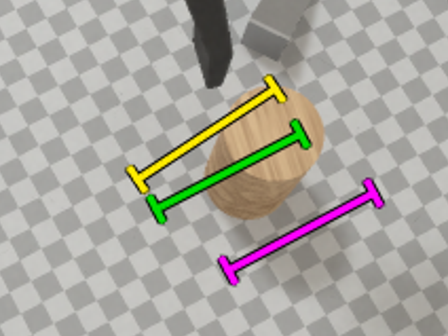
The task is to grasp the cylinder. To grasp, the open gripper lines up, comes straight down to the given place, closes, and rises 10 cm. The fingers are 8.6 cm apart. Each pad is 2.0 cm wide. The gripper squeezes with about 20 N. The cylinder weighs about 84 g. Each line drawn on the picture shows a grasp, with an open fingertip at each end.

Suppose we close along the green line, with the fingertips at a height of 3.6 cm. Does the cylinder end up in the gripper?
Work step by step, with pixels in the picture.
Open fingertips: (156, 209) and (300, 134)
Way in: clear.
The fingers overlap it by 4.2 cm from their tips.
Width at the pads: 4.7 cm
Once gripped, the pads press on it head-on.
Weight: about 84 g
Center of mass: (259, 157), 0.1 cm horizontally from the middle of where it's gripped
The pads can hold that.
Answer: Yes
